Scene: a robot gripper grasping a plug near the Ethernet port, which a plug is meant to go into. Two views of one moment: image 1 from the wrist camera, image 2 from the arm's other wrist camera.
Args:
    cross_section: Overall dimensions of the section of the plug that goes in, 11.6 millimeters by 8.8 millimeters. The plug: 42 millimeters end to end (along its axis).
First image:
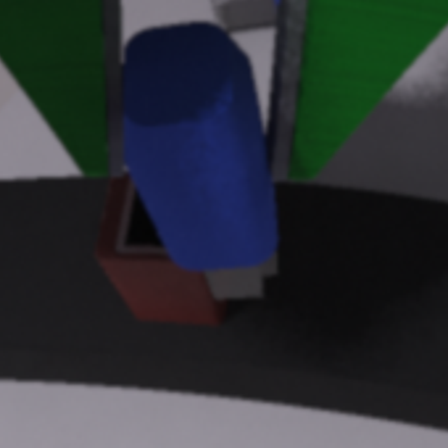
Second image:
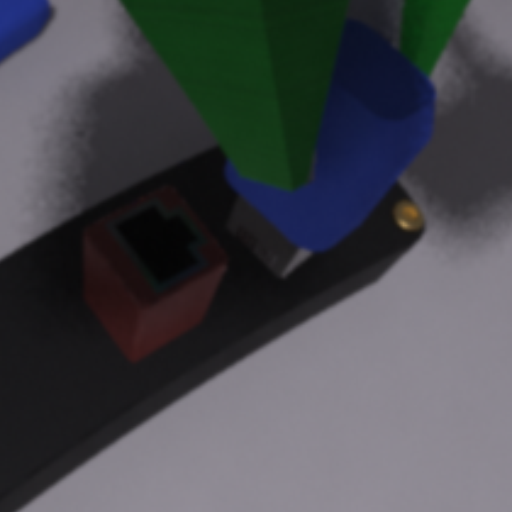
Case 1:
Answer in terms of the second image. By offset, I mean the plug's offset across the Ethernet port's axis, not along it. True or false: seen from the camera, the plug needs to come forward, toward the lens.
True
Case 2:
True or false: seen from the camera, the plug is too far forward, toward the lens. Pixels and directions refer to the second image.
False
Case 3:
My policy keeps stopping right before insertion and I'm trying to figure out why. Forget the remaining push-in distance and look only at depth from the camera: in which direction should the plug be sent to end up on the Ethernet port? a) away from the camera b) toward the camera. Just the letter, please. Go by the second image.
b
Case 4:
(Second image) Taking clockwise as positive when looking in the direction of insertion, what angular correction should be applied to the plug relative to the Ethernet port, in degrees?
10°
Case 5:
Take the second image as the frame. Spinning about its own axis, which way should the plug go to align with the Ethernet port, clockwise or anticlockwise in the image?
It should go clockwise.
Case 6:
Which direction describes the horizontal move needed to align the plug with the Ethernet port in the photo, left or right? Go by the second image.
Left
